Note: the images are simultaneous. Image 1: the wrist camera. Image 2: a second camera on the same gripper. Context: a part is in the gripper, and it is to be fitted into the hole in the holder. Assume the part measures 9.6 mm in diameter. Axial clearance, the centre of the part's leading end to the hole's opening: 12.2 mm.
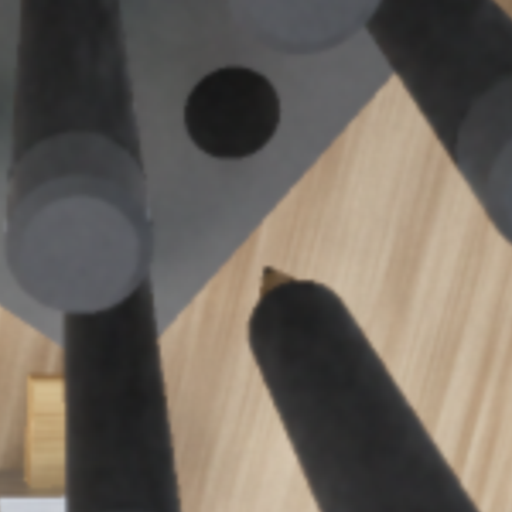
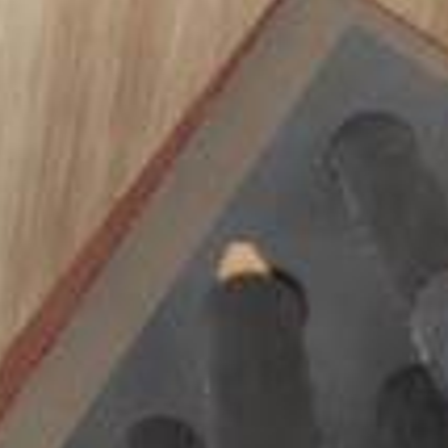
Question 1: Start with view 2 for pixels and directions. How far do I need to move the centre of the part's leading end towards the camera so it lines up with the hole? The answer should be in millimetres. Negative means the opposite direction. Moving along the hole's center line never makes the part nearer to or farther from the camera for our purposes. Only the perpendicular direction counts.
-12.9
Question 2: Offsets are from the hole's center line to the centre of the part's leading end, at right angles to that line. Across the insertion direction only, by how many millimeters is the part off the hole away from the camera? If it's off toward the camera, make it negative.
-12.9 mm
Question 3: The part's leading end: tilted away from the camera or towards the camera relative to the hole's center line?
towards
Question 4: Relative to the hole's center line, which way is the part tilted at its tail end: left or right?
left
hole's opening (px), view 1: [232, 113]
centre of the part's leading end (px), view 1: [267, 270]
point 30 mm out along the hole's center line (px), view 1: [267, 225]
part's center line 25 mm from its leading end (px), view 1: [312, 354]
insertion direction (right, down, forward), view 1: [-0.02, -0.49, 0.87]
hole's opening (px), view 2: [265, 309]
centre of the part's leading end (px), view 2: [238, 237]
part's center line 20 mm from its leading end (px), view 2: [250, 322]
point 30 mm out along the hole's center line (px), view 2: [290, 406]
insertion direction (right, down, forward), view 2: [0.00, -0.26, 0.97]
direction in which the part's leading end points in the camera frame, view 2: [0.01, -0.39, 0.92]
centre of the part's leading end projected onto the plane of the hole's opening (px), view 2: [231, 206]
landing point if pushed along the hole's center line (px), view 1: [253, 224]
